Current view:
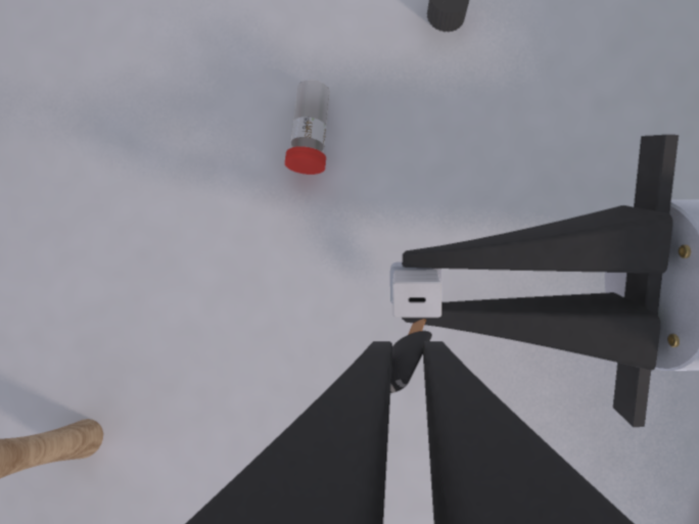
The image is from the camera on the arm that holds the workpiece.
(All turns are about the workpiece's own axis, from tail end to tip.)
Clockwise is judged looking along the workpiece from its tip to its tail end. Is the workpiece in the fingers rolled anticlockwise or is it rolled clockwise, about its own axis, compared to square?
Clockwise
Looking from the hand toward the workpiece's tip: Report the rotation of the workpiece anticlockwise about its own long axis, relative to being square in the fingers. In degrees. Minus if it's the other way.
+29
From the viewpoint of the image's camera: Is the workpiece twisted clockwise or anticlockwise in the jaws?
Anticlockwise
